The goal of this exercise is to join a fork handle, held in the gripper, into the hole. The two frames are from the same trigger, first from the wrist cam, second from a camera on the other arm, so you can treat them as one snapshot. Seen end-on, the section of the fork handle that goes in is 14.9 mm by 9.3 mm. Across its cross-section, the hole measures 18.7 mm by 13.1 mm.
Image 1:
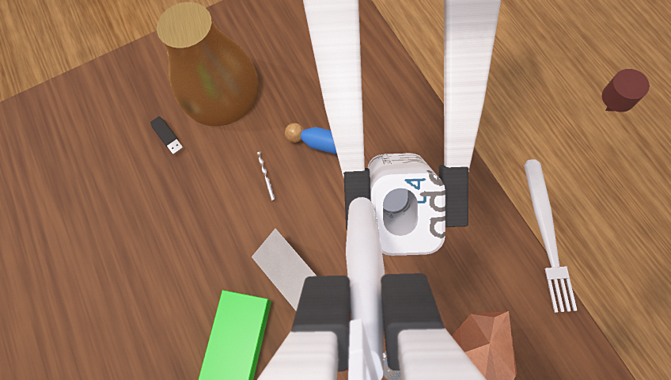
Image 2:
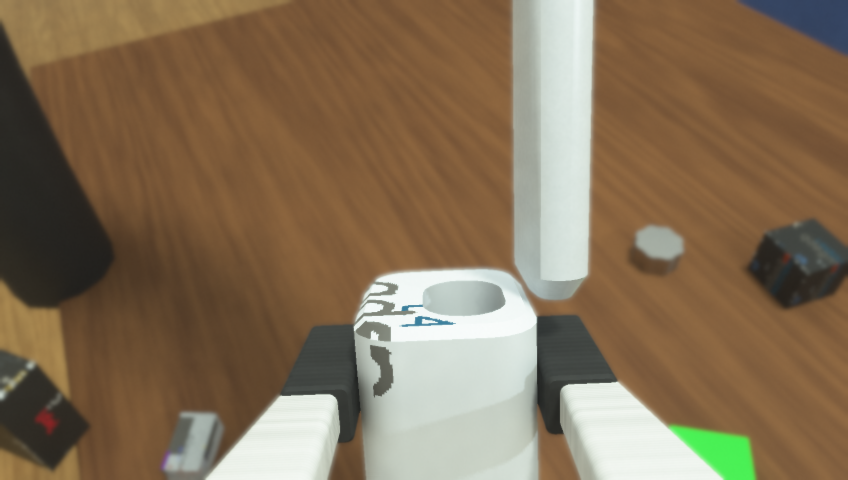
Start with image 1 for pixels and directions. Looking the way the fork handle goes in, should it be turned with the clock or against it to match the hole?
With it
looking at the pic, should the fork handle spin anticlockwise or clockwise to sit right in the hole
clockwise
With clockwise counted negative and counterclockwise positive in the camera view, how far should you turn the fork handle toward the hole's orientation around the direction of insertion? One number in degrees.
-12°
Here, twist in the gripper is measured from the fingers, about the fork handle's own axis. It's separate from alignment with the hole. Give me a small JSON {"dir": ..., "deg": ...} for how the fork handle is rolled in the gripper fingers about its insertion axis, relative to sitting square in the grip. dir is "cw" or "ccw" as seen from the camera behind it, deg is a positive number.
{"dir": "ccw", "deg": 12}
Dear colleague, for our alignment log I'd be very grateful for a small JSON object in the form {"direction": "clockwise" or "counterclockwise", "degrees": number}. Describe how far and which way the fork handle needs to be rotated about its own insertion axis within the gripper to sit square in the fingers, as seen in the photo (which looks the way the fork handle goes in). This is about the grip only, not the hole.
{"direction": "clockwise", "degrees": 12}
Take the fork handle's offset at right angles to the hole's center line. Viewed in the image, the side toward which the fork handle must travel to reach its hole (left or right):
Right
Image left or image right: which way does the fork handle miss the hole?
Image left
